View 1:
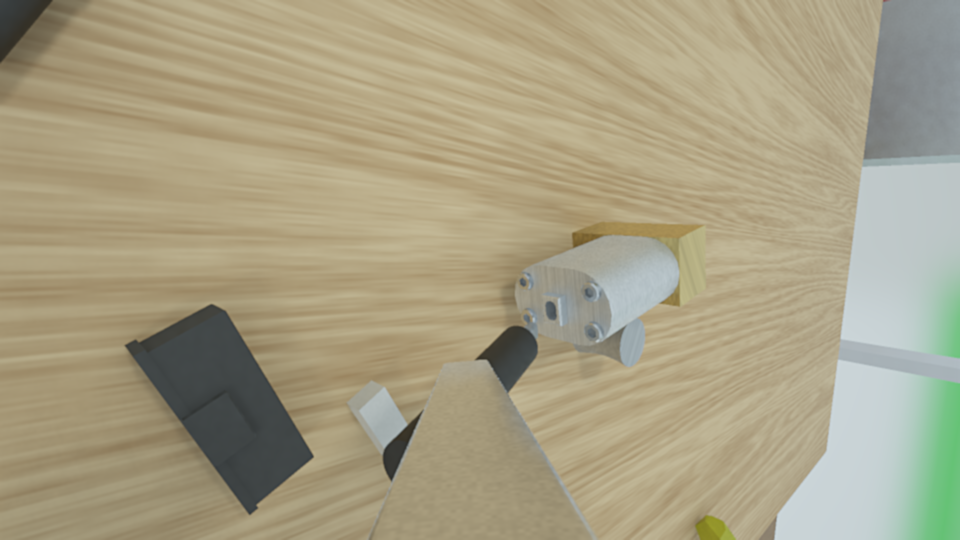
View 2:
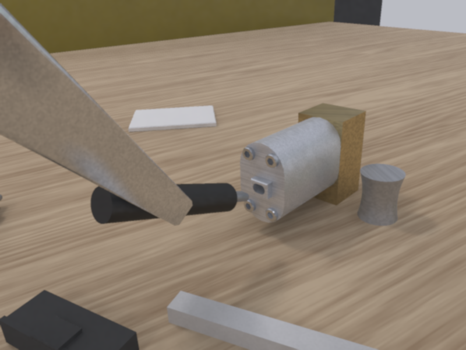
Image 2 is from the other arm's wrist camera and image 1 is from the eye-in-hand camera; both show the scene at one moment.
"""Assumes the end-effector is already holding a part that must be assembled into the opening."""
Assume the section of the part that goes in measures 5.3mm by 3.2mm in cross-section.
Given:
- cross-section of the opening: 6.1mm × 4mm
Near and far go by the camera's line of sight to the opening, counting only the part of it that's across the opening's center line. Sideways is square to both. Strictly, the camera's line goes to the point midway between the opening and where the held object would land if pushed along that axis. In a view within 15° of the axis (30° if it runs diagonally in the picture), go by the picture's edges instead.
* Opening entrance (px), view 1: [550, 310]
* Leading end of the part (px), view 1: [533, 329]
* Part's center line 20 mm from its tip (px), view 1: [503, 362]
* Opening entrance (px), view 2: [258, 189]
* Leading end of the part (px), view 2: [244, 196]
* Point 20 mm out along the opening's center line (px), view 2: [223, 208]
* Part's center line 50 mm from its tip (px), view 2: [132, 203]
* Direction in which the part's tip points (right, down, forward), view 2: [0.67, 0.00, 0.74]
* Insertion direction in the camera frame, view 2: [0.69, -0.33, 0.65]
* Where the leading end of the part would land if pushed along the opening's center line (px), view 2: [262, 186]
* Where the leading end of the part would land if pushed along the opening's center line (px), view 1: [556, 317]
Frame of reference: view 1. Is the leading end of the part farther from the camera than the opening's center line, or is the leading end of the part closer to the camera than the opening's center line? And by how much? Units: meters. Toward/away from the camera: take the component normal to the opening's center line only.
Closer, 0.0005 m
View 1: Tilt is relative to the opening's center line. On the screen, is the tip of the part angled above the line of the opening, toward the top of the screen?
Yes
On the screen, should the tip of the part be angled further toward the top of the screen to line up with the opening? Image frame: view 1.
No
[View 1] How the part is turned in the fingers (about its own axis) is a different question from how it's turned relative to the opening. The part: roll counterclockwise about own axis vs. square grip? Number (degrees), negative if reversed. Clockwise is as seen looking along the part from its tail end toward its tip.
1
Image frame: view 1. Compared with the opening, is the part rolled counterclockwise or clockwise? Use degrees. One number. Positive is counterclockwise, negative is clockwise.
0
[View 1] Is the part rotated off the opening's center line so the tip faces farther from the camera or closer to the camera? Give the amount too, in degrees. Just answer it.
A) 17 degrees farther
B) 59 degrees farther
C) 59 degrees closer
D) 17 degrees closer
A
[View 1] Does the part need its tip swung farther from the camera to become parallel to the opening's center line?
No
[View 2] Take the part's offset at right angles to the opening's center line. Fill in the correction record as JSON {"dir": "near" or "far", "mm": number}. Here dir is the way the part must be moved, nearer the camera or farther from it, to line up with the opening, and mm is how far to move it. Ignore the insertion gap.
{"dir": "far", "mm": 2.4}
